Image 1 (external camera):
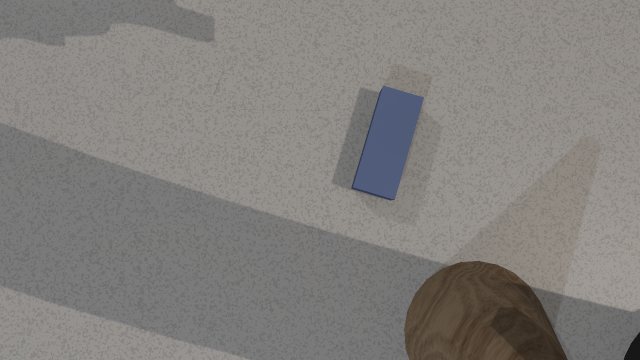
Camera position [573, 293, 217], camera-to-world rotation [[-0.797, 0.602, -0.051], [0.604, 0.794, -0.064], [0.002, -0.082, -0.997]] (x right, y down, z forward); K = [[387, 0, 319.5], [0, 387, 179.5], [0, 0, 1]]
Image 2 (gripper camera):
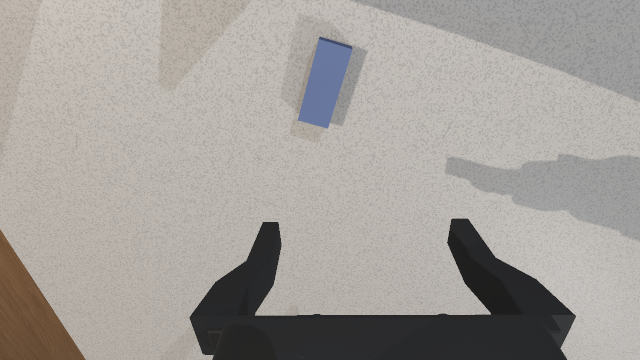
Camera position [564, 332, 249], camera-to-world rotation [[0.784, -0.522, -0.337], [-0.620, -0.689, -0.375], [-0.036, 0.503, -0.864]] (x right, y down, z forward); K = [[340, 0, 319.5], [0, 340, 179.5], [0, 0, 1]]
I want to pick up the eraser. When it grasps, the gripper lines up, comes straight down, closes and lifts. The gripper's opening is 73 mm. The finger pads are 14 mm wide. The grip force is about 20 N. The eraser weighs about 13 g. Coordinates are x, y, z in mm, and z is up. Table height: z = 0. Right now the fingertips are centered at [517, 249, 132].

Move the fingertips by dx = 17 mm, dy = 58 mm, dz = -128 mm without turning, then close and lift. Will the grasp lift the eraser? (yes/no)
yes

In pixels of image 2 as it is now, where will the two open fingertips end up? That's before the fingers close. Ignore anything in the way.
[267, 49] and [375, 44]

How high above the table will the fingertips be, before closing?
5 mm
